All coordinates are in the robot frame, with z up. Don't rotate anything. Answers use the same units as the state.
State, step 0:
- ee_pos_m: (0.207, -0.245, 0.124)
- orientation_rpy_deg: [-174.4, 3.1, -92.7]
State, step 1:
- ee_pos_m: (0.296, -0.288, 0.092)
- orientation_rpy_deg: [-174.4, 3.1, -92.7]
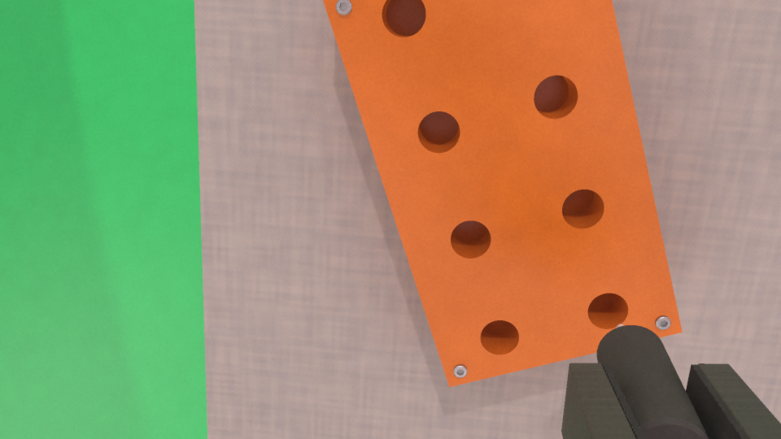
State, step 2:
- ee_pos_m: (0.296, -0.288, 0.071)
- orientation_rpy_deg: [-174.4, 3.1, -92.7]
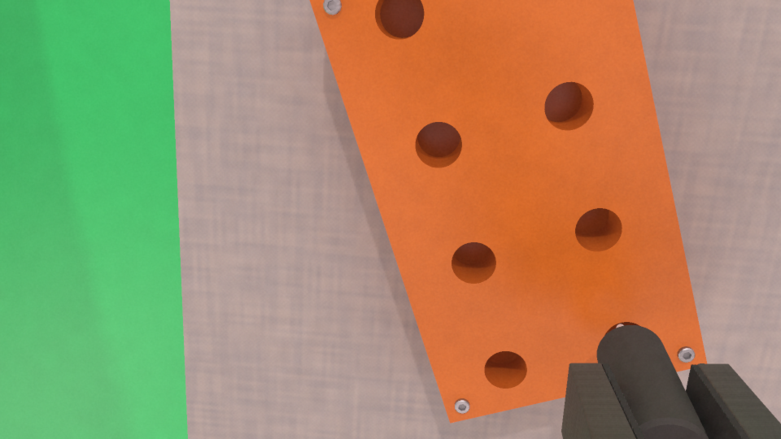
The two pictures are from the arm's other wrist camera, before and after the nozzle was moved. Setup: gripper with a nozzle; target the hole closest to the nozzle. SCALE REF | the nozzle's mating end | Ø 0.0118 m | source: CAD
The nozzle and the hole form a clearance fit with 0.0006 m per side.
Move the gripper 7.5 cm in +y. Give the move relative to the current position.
(0.000, 0.075, 0.000)

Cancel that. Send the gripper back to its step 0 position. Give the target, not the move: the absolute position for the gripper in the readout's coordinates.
(0.207, -0.245, 0.124)
